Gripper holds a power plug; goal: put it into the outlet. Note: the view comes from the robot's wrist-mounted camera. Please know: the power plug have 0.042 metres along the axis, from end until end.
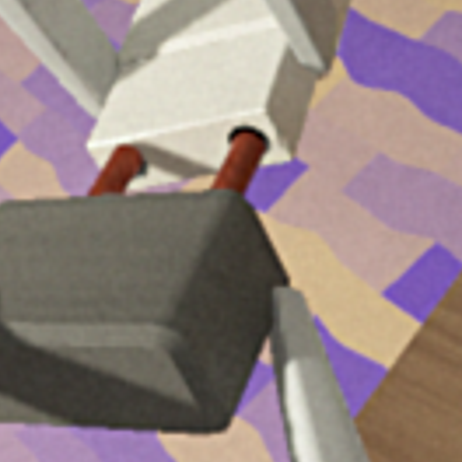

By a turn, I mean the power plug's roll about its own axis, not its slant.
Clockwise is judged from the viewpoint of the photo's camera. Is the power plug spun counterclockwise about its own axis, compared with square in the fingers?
yes

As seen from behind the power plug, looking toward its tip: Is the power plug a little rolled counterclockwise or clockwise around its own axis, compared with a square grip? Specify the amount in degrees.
counterclockwise, 25.6°

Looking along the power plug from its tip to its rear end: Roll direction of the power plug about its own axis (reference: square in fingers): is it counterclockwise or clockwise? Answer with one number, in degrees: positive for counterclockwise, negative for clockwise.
-25.6
